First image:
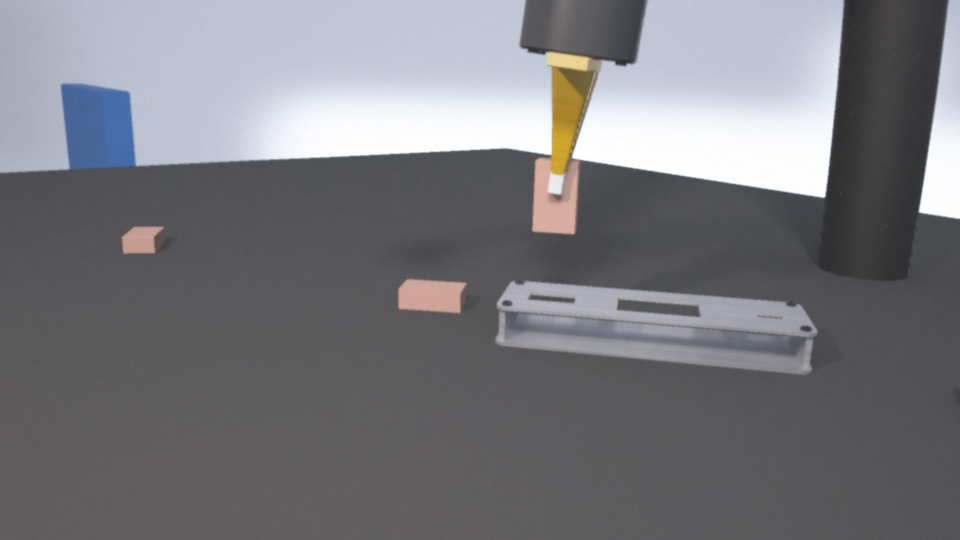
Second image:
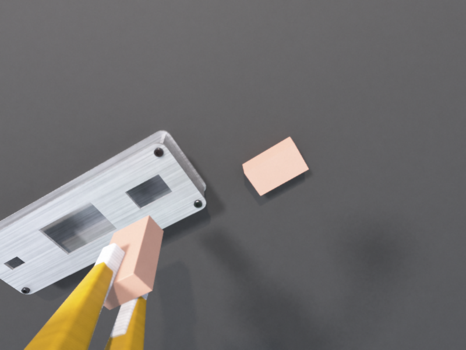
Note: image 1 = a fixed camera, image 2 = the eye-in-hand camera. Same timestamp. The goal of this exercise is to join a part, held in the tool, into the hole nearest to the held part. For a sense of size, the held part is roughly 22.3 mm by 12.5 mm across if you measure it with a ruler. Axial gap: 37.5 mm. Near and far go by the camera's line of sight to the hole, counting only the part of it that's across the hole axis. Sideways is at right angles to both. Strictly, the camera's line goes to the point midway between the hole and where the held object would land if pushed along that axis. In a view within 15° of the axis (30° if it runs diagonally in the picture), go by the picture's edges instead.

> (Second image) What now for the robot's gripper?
It's lined up and straight, so guide it straight in.
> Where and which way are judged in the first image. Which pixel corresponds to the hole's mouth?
(552, 297)
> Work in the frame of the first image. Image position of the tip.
(554, 230)
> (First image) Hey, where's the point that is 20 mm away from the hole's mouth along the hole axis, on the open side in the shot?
(554, 262)
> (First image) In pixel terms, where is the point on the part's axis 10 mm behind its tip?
(555, 212)
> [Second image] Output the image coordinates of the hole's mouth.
(149, 192)
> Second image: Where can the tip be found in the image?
(139, 231)
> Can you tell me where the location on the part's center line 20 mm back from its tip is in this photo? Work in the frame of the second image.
(130, 260)
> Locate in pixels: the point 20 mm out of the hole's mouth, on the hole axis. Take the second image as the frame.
(143, 211)
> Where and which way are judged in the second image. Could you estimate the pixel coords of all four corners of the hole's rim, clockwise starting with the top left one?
(124, 192), (158, 174), (173, 192), (140, 209)
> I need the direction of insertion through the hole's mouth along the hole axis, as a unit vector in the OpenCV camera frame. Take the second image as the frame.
[-0.08, -0.50, 0.86]
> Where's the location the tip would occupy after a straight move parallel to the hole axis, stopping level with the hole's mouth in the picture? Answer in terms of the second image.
(150, 192)
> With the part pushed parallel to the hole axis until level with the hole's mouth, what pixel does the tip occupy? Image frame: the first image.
(551, 297)
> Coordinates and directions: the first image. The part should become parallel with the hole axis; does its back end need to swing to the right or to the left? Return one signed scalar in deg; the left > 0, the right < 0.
0.0
